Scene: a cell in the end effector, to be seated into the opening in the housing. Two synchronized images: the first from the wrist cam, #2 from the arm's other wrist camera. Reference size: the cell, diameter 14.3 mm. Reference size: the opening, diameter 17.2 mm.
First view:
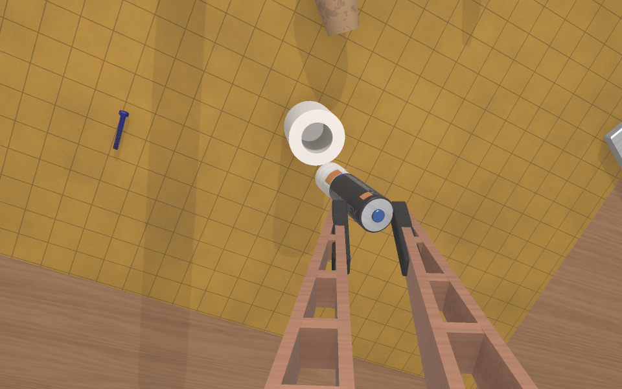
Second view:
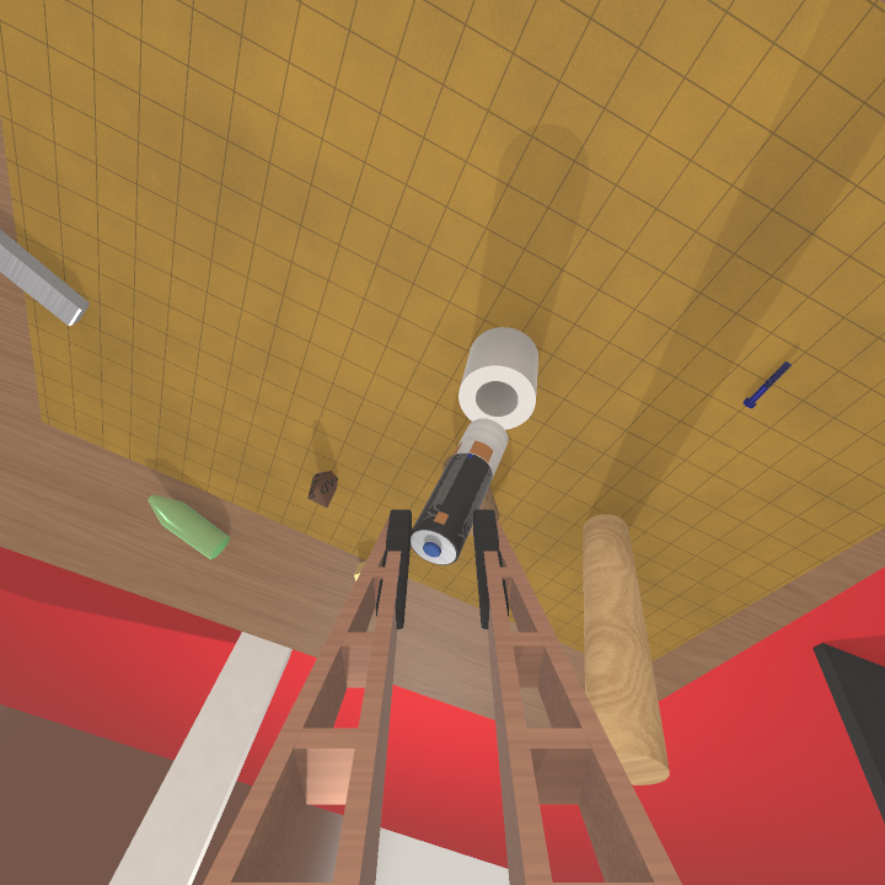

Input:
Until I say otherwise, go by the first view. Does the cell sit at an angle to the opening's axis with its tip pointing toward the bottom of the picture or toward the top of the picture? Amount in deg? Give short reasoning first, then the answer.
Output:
Tip at (329, 176)
50 mm back along its center line: (377, 215)
If it were straight, that would be at (353, 218)
The difference has a component of 1.2 px toward the top of the picture
At about 2.52 px/mm, that's 1.2 / 2.52 = 0.5 mm
Its back end leans asin(0.5 / 50) = 1° that way, so its tip points toward the bottom of the picture
=> 1° down
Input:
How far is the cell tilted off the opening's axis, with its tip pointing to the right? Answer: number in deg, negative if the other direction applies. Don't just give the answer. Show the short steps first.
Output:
Tip at (329, 176)
50 mm back along its center line: (377, 215)
If it were straight, that would be at (353, 218)
The difference has a component of 24.0 px to the right
At about 2.66 px/mm, that's 24.0 / 2.66 = 9.0 mm
Its back end leans asin(9.0 / 50) = 10° that way, so its tip points to the left
=> -10
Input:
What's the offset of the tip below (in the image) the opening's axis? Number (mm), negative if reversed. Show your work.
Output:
Tip at (329, 176), opening at (317, 138)
Gap along the axis ≈ 37.0 mm
Pushed straight in, it lands at (317, 156)
Its miss has a component of 18.3 px toward the bottom of the picture
Scale that way ≈ 1.78 px/mm
Offset = 18.3 / 1.78 = 10.3 mm
=> 10.3
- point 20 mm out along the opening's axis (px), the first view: (323, 146)
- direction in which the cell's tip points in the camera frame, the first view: [-0.32, -0.32, 0.89]
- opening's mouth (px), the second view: (496, 399)
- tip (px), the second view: (487, 435)
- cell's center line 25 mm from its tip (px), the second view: (463, 484)
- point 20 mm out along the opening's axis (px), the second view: (491, 429)
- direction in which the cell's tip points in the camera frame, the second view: [0.35, -0.60, 0.72]
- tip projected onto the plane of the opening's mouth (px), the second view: (497, 377)
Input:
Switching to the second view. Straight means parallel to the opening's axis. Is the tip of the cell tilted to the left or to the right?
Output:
The tip is tilted to the right.
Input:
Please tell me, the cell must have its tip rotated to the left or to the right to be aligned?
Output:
To the left.
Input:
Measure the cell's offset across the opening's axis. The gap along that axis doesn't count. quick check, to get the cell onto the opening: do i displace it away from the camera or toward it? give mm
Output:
away from the camera, 10.2 mm
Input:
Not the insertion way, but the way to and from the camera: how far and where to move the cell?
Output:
10.2 mm farther from the camera
